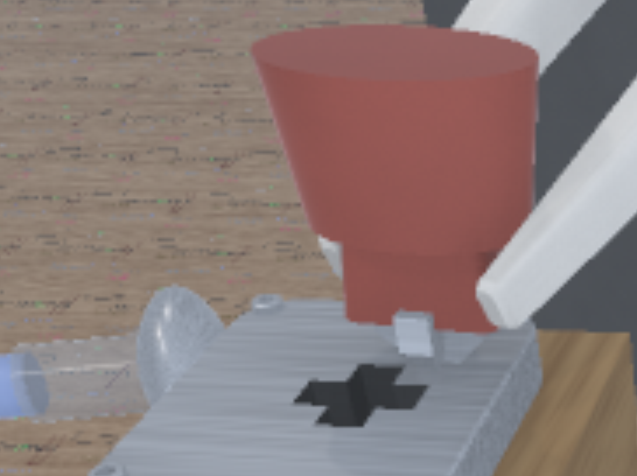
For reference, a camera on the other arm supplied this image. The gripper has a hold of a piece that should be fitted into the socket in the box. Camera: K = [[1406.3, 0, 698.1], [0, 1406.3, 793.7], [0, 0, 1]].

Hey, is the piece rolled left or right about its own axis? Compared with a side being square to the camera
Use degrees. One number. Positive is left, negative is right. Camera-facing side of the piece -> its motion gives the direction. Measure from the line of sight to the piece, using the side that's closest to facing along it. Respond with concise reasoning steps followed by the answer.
Across its leading end, its midline runs from (415, 355) to (462, 359)
Square to the camera, that would run from (413, 360) to (463, 355)
So it's rolled about 22° left
Answer: 22
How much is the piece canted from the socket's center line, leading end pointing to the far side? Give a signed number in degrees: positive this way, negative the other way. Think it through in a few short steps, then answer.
Leading end at (438, 357)
50 mm back along its center line: (395, 67)
If it were straight, that would be at (384, 64)
The difference has a component of 3.7 px to the near side
At about 1.88 px/mm, that's 3.7 / 1.88 = 2.0 mm
Its tail end leans asin(2.0 / 50) = 2° that way, so its leading end points to the far side
Answer: 2
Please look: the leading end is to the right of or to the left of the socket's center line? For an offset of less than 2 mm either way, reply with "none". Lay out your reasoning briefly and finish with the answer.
Leading end at (438, 357), socket at (360, 394)
Gap along the axis ≈ 1.1 mm
Pushed straight in, it lands at (439, 363)
Its miss has a component of 83.7 px right
Scale that way ≈ 5.55 px/mm
Offset = 83.7 / 5.55 = 15.1 mm
Answer: right
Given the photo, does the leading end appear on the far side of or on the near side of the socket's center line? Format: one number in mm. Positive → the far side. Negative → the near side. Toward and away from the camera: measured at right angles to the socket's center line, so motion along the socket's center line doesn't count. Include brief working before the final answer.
Leading end at (438, 357), socket at (360, 394)
Gap along the axis ≈ 1.1 mm
Pushed straight in, it lands at (439, 363)
Its miss has a component of 18.9 px to the far side
Scale that way ≈ 2.5 px/mm
Offset = 18.9 / 2.5 = 7.6 mm
Answer: 7.6
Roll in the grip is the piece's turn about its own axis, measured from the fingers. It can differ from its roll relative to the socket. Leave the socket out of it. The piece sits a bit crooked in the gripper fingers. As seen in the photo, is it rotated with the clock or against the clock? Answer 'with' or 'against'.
against
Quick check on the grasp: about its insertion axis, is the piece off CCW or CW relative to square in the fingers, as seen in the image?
CCW
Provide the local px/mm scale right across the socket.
5.7
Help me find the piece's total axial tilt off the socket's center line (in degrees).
3
